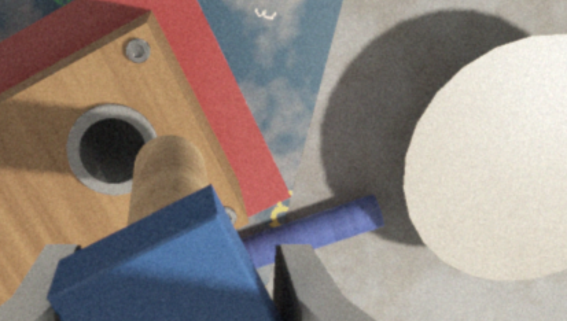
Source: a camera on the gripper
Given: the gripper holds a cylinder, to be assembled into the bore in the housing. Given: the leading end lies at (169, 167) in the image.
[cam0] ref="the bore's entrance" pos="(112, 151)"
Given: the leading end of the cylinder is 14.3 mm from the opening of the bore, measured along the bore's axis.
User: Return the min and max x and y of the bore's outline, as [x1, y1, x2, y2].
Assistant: [79, 118, 146, 183]

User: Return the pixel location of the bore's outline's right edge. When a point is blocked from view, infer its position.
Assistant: (146, 157)

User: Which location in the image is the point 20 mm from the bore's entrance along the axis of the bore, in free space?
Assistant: (106, 170)

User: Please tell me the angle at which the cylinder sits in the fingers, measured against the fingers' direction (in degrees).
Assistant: 2°

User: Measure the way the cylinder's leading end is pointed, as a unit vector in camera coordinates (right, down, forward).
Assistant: [-0.02, -0.39, 0.92]

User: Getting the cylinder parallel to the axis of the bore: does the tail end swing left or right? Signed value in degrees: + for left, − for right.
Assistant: 1

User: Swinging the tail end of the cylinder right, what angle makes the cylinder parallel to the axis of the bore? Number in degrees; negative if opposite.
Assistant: -1

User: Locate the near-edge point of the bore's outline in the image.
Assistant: (118, 118)

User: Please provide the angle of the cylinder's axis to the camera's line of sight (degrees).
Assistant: 16°

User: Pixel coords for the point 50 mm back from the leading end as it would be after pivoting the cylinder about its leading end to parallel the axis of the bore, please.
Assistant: (167, 232)

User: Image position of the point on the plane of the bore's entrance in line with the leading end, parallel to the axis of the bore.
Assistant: (170, 154)
